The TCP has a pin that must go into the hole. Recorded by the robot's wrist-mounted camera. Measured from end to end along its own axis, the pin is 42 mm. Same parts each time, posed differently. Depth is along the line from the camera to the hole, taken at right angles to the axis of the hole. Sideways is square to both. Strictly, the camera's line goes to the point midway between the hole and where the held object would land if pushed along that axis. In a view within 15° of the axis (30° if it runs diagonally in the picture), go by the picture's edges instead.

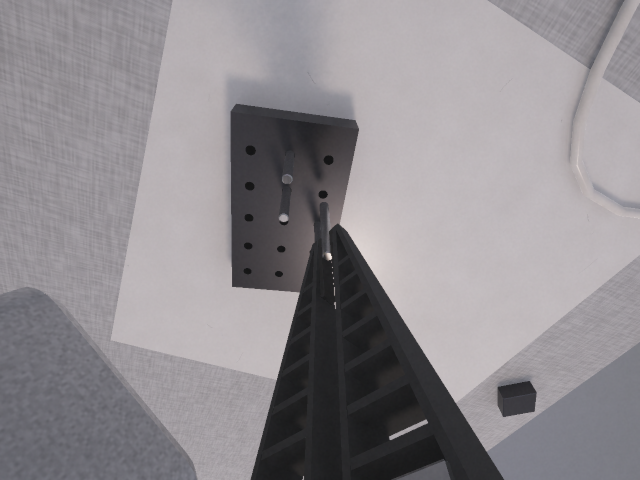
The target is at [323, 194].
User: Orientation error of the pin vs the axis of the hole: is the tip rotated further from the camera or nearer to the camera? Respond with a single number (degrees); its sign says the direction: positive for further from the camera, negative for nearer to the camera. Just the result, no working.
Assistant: 0.0

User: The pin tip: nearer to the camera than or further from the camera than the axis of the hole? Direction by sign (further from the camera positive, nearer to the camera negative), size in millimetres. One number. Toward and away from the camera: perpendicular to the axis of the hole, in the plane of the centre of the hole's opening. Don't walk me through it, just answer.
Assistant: 0

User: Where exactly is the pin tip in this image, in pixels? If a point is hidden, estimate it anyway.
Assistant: [323, 205]

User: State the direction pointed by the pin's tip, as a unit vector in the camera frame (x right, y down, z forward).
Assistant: [-0.03, -0.57, 0.82]

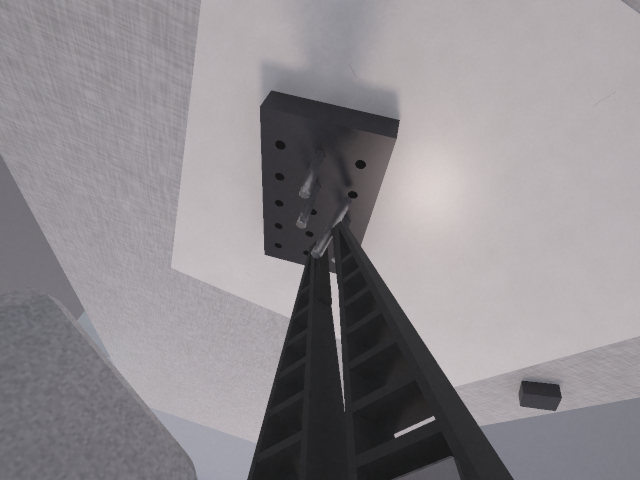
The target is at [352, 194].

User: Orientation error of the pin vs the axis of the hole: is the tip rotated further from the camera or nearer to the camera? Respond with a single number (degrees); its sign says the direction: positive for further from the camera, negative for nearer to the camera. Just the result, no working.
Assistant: 7.2

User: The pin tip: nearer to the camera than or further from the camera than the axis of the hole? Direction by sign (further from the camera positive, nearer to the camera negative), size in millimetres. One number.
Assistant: -1

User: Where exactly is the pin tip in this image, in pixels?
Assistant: [347, 200]

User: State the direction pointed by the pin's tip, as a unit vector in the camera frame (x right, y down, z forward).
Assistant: [0.36, -0.61, 0.70]

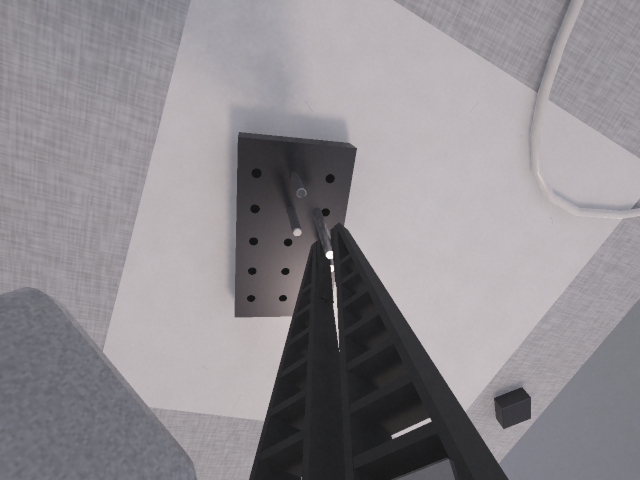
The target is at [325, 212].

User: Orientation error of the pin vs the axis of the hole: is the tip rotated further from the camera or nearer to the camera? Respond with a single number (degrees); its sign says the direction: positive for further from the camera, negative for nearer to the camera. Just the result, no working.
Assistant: -1.4

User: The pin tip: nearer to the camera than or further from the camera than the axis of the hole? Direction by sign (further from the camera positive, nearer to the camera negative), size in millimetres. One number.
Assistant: -9

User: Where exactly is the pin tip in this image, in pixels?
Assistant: [316, 211]

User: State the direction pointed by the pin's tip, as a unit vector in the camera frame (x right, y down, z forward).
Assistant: [-0.14, -0.48, 0.86]
